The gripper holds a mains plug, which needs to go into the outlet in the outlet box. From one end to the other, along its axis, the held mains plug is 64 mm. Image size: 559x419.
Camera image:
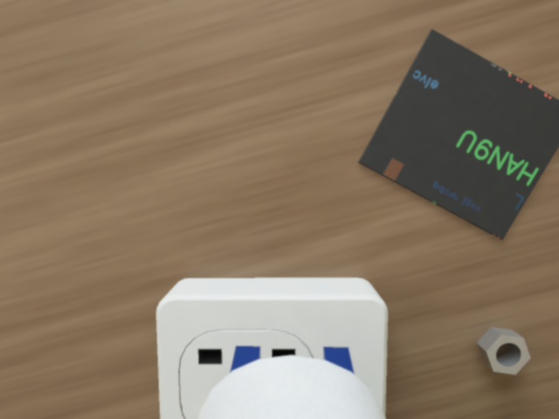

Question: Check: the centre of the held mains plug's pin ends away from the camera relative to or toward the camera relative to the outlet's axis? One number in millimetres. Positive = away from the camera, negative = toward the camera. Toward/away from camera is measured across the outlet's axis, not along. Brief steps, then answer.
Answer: Tip at (291, 383), outlet at (247, 386)
Gap along the axis ≈ 15.5 mm
Pushed straight in, it lands at (290, 355)
Its miss has a component of 34.5 px toward the camera
Scale that way ≈ 3.17 px/mm
Offset = 34.5 / 3.17 = 10.9 mm
So: -10.9
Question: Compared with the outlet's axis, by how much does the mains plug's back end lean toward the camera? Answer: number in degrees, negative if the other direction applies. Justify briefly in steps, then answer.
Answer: If it were straight, the mains plug would be seen about 29° from end-on
It's seen about 40° from end-on
Its back end leans 40 - 29 = 11° away from the camera, so its tip points toward the camera
So: -11
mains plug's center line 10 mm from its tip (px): (291, 412)
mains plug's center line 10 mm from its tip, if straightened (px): (292, 405)
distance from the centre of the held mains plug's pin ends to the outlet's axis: 16.5 mm
